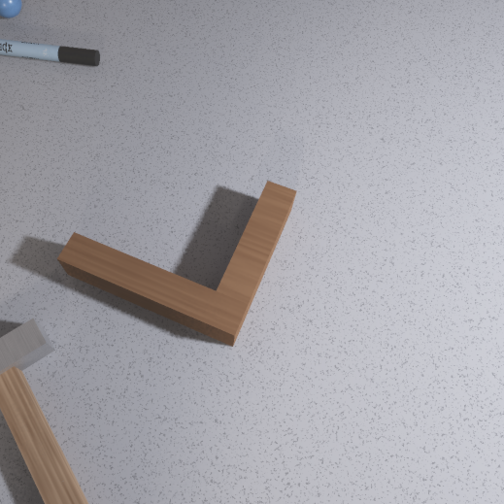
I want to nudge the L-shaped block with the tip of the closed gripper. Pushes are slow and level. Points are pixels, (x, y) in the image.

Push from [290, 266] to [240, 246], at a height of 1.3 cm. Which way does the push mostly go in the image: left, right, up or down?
left

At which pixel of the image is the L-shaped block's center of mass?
[196, 271]

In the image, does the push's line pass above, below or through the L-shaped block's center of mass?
Above it

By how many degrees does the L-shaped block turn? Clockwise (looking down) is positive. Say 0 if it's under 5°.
-8
